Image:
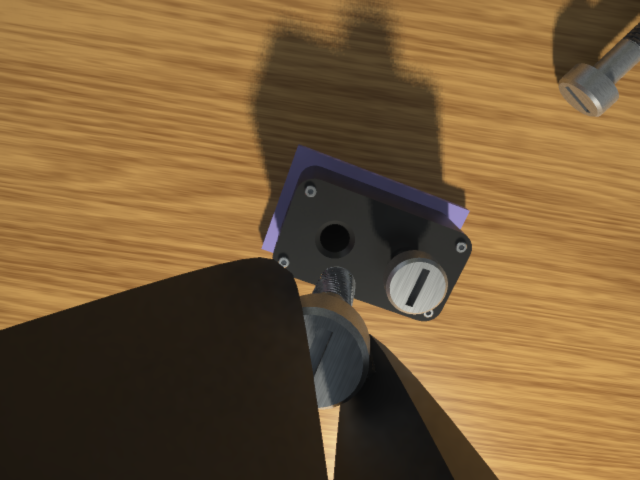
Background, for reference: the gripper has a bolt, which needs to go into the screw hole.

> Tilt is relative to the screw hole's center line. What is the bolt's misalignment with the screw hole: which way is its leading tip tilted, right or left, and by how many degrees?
Right, 7 degrees

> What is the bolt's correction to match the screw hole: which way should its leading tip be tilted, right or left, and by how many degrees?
Left, 7 degrees

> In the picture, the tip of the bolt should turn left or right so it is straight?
left

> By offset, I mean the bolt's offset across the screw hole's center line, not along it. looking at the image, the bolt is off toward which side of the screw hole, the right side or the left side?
the left side

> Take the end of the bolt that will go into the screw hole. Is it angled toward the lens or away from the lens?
Away from the lens

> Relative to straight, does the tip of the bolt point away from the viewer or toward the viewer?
away

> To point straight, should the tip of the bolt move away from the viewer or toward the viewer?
toward

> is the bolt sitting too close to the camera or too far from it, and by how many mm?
too far from the camera, 0.7 mm

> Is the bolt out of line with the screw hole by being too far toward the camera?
No

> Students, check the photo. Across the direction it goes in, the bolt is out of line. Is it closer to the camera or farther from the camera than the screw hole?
Farther
